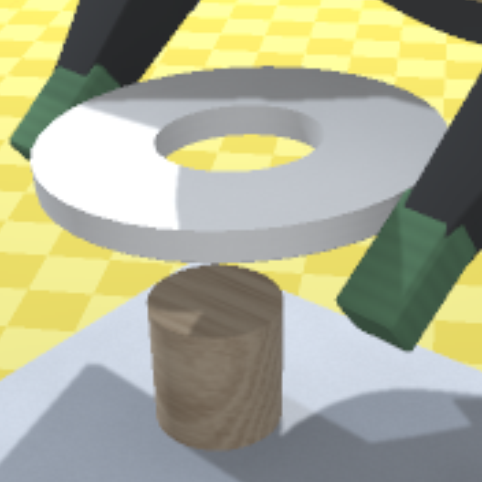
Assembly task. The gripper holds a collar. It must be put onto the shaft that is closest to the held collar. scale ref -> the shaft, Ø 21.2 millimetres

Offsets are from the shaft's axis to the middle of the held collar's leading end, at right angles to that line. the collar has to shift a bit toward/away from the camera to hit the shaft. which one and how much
toward, 3.1 mm

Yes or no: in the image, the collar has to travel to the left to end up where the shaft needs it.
Yes

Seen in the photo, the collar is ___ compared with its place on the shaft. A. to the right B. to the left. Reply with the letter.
A

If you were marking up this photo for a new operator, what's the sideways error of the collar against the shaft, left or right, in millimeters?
Right, 4.3 mm

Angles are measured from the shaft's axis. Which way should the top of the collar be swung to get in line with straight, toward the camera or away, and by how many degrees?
Toward the camera, 2°

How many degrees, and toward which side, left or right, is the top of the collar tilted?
2 degrees, left

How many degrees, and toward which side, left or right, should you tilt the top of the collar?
2 degrees, right
